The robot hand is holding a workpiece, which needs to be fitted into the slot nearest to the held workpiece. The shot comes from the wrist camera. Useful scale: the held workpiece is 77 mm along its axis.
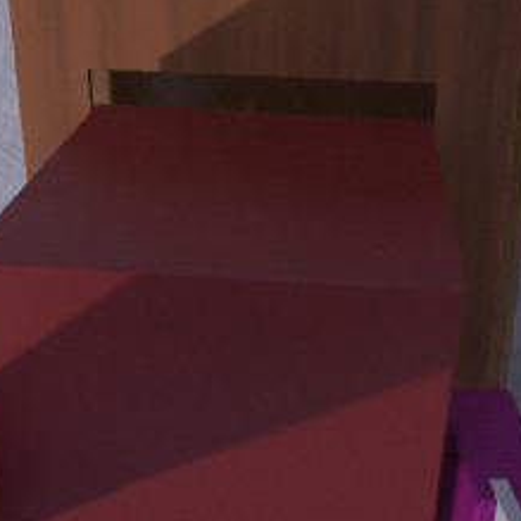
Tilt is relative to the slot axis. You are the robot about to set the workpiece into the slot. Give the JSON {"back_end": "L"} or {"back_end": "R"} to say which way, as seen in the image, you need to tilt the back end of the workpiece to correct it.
{"back_end": "L"}
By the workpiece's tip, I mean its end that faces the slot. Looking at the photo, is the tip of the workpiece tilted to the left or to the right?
To the left.
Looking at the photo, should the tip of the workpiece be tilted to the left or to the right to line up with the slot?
To the right.
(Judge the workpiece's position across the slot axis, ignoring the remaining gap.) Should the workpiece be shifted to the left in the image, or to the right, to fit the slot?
It should be shifted to the left.
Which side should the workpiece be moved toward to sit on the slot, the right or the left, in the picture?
left
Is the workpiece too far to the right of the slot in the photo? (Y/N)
Y
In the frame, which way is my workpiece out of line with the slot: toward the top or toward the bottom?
bottom
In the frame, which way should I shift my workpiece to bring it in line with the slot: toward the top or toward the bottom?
top
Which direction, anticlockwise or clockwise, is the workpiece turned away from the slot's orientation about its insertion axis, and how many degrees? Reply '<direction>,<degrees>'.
clockwise,2
